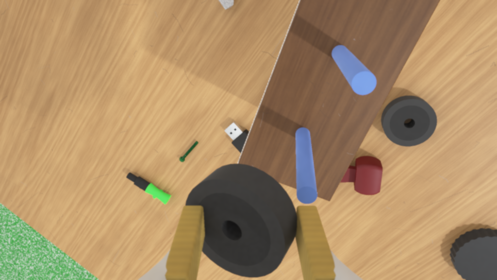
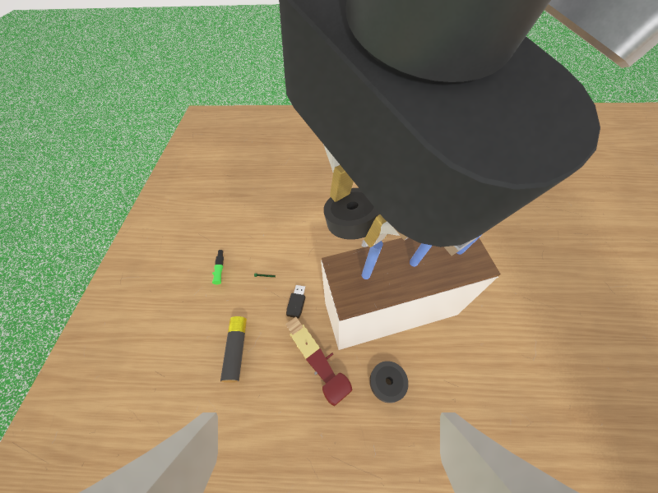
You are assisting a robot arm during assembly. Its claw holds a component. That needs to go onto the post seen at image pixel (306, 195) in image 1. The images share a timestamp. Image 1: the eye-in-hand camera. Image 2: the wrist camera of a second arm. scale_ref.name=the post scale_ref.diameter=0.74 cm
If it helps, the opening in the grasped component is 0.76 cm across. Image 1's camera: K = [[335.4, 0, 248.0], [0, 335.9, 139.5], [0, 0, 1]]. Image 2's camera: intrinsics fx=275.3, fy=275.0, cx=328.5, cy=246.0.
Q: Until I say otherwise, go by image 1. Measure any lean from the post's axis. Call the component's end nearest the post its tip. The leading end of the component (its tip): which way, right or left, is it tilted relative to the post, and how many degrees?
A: Right, 20°
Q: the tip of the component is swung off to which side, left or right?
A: right
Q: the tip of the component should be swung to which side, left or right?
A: left
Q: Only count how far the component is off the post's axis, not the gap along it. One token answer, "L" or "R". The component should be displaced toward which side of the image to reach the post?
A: R
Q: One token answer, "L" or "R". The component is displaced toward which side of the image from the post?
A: L
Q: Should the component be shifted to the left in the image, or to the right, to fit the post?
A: It should be shifted to the right.
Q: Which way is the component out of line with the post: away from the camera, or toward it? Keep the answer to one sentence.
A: It is out of line away from the camera.
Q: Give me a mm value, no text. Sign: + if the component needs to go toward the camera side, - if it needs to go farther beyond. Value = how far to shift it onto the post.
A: 4.4
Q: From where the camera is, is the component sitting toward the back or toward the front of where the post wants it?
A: back
